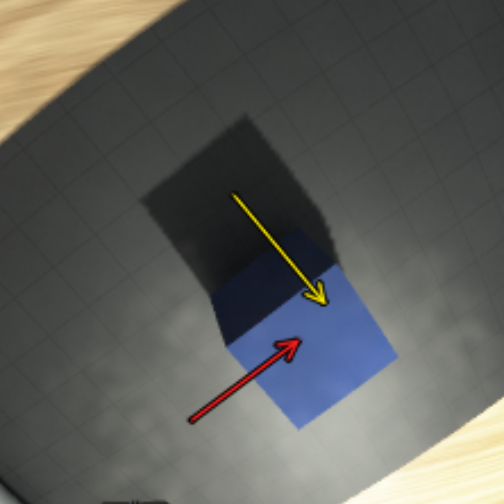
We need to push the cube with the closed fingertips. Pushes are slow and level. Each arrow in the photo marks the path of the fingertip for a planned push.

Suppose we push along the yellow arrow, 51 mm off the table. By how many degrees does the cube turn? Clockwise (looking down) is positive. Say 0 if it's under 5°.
26
